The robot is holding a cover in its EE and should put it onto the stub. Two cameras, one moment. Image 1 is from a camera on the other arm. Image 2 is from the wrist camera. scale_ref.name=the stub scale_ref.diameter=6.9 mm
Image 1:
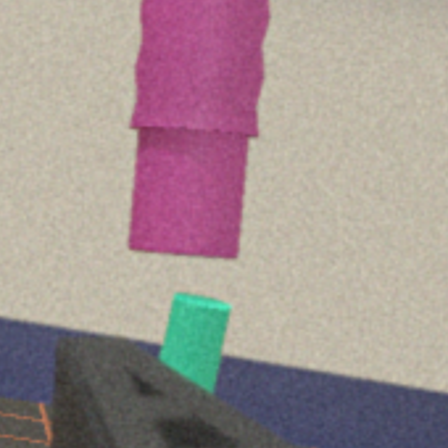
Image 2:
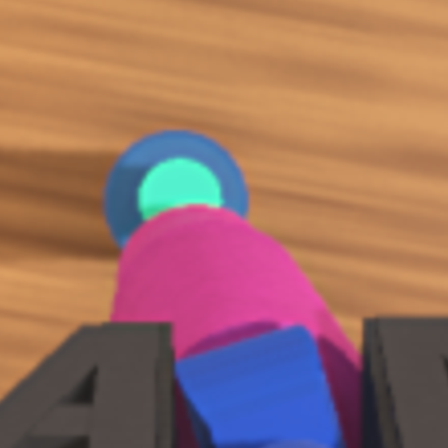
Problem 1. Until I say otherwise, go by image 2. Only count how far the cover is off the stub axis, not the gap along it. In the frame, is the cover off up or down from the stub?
down

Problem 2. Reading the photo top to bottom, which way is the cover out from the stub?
Toward the bottom

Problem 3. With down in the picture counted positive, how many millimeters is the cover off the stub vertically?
6.8 mm

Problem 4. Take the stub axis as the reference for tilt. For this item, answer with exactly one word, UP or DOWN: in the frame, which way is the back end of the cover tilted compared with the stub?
DOWN

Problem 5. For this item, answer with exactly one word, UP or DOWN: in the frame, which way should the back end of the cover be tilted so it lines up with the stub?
UP

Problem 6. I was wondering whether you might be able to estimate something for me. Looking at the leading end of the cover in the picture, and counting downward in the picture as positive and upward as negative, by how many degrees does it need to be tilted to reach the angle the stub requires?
+10°

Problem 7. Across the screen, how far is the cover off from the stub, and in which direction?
1.2 mm to the right

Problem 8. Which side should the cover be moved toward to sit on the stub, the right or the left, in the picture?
left

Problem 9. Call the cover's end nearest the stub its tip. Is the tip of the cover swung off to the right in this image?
No.

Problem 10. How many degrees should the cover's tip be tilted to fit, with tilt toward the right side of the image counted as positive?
4°
